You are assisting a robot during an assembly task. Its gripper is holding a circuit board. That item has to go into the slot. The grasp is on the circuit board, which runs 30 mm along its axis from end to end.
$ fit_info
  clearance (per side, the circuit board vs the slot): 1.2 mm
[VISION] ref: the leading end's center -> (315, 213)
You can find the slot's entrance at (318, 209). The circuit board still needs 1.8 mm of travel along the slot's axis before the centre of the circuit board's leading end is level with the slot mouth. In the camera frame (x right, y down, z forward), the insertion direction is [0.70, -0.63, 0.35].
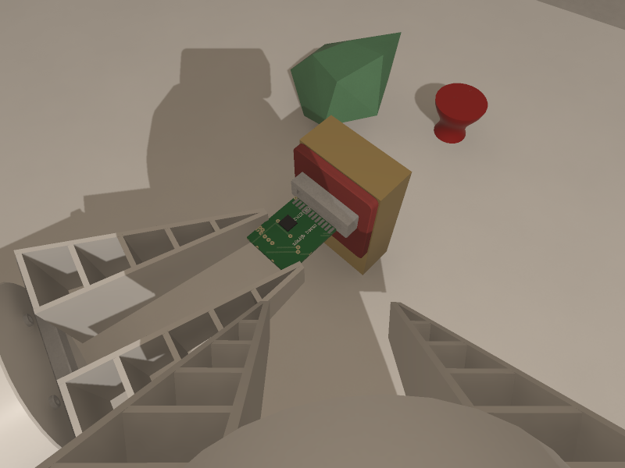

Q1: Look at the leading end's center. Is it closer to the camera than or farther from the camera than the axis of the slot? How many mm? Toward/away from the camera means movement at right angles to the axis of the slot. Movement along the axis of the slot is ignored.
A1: 1.0 mm farther

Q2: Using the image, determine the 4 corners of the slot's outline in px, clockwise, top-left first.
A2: (296, 189), (341, 225), (341, 229), (296, 194)

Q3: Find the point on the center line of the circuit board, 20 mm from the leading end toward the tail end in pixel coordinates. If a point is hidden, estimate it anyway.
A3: (283, 241)

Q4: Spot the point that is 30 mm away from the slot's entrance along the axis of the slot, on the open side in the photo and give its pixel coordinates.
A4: (269, 251)

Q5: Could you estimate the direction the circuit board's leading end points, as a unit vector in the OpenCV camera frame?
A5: [0.70, -0.62, 0.36]

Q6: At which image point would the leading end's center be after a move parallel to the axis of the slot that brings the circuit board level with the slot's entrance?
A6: (318, 210)

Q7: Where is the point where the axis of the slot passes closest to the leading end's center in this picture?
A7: (315, 211)

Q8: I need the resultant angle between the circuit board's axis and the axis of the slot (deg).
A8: 0
